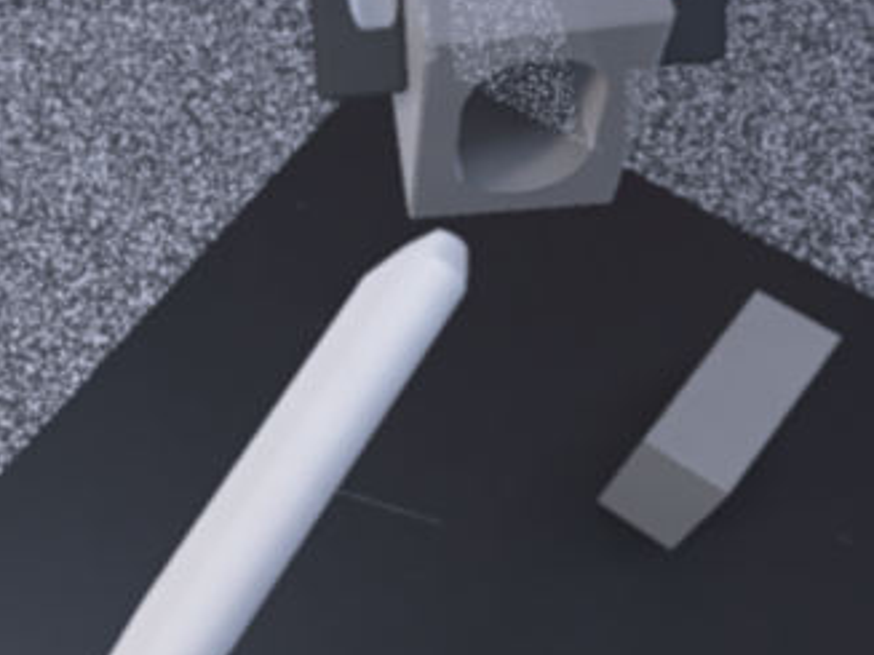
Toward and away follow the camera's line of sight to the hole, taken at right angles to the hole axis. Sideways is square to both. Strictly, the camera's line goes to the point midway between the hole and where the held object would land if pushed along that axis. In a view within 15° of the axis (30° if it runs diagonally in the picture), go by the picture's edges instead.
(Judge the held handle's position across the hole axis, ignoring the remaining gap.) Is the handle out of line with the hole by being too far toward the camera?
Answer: Yes
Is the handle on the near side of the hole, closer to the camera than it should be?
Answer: Yes
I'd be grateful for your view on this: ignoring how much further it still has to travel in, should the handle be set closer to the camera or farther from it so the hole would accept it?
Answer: farther
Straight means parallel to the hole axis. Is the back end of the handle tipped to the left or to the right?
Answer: left
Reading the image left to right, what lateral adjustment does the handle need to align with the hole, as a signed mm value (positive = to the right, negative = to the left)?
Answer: +9.5 mm
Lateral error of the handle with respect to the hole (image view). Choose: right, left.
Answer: Left
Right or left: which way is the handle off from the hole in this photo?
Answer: It's off to the left.
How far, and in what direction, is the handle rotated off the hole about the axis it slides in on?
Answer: 29 degrees clockwise
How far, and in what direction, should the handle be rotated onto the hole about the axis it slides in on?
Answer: 29 degrees counterclockwise
